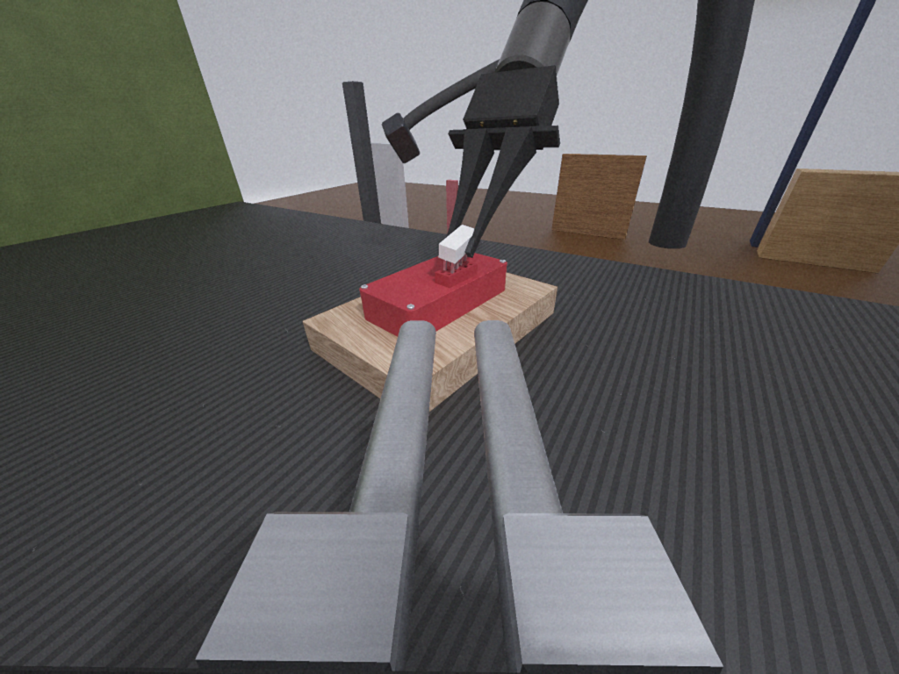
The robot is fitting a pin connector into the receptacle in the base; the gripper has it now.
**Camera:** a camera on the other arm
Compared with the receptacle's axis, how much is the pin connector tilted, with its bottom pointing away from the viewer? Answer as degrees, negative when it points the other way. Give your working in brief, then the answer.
If it were straight, the pin connector would be seen about 70° from end-on
It's seen about 56° from end-on
Its back end leans 70 - 56 = 14° toward the viewer, so its bottom points away from the viewer
So: 14

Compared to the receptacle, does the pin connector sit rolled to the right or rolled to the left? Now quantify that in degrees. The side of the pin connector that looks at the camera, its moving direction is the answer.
11° right
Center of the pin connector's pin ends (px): (457, 263)
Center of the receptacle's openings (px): (456, 267)
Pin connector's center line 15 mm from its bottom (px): (458, 249)
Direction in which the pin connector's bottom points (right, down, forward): [-0.05, 0.69, 0.72]
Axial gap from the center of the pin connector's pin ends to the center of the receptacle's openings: 4.0 mm
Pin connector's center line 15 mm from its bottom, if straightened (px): (457, 247)
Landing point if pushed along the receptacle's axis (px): (457, 266)
